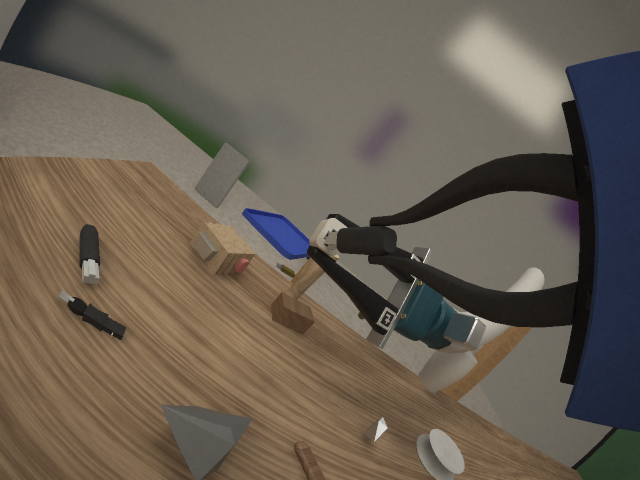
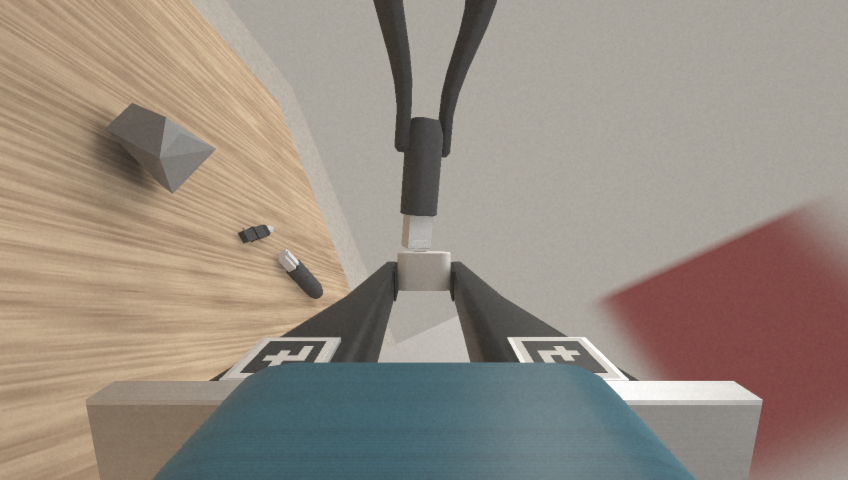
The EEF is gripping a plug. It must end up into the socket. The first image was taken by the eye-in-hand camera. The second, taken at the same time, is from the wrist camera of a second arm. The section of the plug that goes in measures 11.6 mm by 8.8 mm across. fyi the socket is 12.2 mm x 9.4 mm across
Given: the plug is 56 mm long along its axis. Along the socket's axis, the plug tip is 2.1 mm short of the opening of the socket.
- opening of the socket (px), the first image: (333, 239)
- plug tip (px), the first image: (331, 240)
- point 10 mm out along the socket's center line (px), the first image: (339, 239)
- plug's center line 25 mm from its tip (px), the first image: (354, 240)
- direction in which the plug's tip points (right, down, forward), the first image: [-0.51, 0.00, 0.86]
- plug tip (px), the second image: (415, 247)
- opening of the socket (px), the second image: (419, 252)
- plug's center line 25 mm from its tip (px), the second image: (420, 192)
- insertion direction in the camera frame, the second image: [0.00, 1.00, -0.02]
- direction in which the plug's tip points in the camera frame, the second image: [-0.08, 0.99, 0.15]
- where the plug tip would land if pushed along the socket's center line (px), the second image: (415, 252)
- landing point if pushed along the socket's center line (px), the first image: (330, 240)
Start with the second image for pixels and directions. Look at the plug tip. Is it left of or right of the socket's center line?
left
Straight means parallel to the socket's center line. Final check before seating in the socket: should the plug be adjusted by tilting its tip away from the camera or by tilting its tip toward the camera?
It should be adjusted by tilting its tip 10° toward the camera.
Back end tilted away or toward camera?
toward
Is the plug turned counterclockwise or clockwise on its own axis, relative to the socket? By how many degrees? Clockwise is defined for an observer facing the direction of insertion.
30° counterclockwise
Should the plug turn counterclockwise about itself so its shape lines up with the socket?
no
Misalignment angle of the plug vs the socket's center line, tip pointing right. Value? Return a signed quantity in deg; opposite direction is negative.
-4
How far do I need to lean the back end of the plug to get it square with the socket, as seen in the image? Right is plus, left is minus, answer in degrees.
-4°
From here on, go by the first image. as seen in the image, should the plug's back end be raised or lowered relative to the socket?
it should be raised.
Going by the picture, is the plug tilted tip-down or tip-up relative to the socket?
tip-up
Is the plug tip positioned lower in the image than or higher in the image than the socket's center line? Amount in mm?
0.8 mm lower
